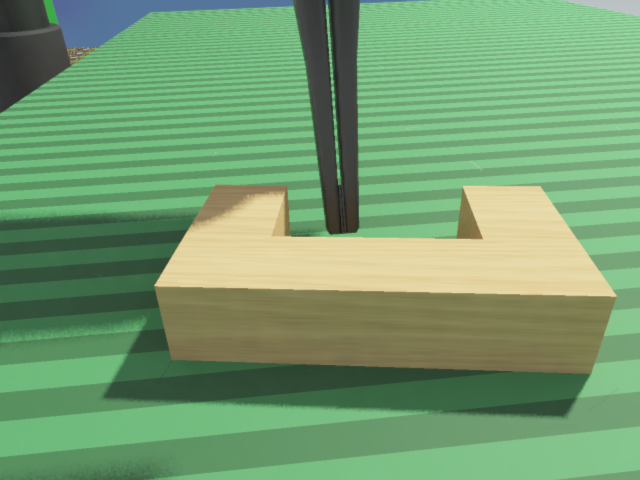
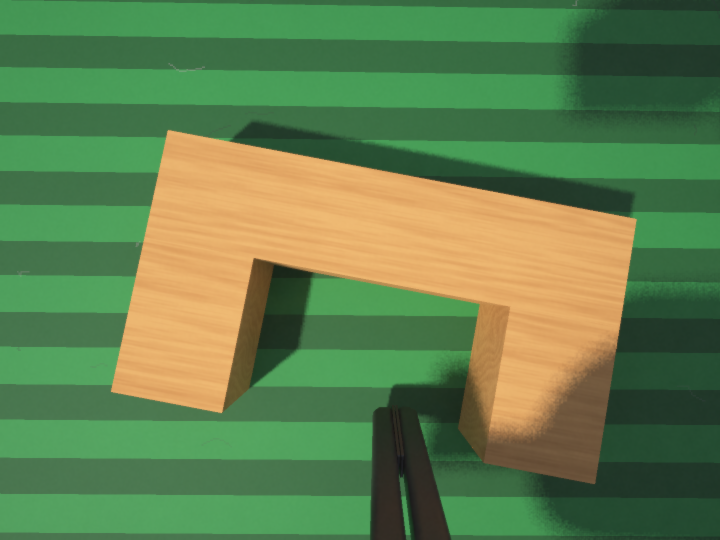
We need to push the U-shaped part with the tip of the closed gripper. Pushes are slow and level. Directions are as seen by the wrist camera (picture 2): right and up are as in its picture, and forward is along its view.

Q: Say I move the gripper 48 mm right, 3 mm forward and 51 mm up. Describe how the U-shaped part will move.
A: It slides, and turns counterclockwise by about 35° (seen from above).
